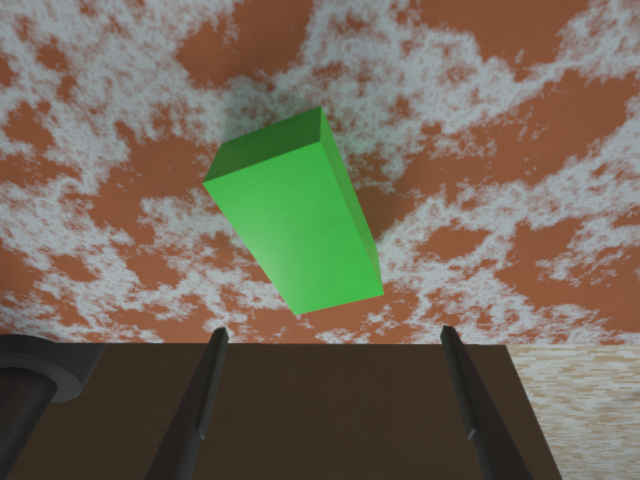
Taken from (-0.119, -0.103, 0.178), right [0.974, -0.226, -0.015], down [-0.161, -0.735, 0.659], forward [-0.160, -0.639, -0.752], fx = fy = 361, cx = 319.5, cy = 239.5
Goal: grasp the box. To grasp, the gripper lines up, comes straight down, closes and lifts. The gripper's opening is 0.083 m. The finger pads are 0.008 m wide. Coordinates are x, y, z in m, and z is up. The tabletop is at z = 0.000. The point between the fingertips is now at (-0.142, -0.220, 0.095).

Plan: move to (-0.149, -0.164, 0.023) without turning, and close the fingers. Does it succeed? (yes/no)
no

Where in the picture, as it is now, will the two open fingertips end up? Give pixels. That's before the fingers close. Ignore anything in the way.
(197, 124) and (383, 119)

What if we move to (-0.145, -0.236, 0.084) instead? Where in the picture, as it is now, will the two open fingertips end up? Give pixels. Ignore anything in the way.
(239, 332) and (427, 331)

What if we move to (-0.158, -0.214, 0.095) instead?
(181, 328) and (396, 326)
